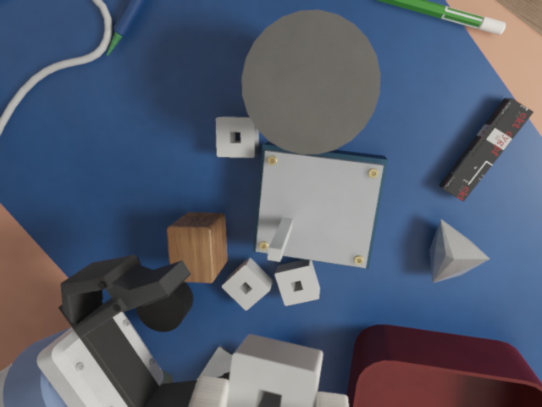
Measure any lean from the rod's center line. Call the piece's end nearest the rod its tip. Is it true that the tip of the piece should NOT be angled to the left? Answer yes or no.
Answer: no
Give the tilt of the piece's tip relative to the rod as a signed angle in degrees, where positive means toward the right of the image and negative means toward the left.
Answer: +7.4°
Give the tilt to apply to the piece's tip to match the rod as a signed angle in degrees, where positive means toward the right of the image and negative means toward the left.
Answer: -7.4°
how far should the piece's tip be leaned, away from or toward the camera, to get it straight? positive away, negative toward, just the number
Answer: -8.8°
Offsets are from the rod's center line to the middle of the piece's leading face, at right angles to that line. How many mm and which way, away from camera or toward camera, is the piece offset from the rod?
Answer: 9.1 mm away from the camera.
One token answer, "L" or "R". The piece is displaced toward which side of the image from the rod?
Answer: R
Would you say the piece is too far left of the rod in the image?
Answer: No
